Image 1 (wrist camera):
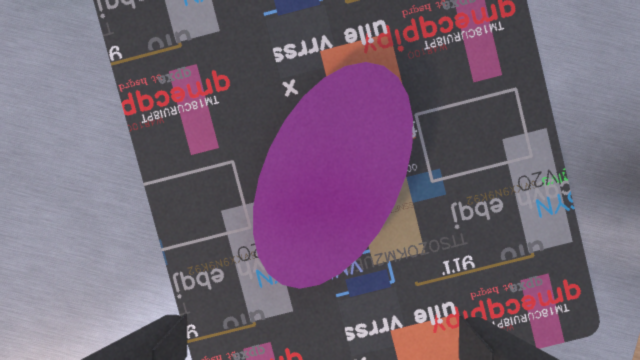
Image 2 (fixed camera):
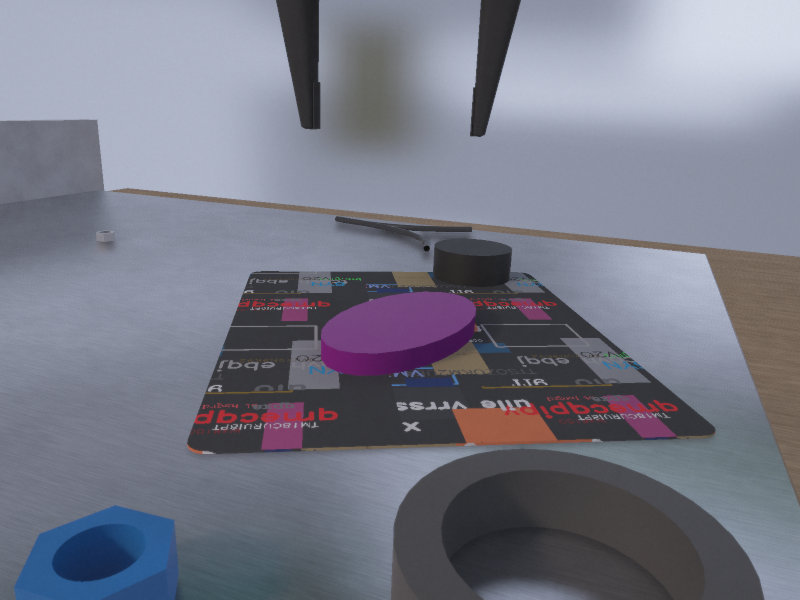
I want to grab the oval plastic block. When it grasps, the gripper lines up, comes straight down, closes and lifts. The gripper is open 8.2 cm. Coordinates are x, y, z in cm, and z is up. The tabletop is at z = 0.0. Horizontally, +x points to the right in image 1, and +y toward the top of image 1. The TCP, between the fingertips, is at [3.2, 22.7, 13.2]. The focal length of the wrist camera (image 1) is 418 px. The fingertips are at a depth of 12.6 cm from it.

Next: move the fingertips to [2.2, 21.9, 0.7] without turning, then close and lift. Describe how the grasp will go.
It slips out as the fingers close.
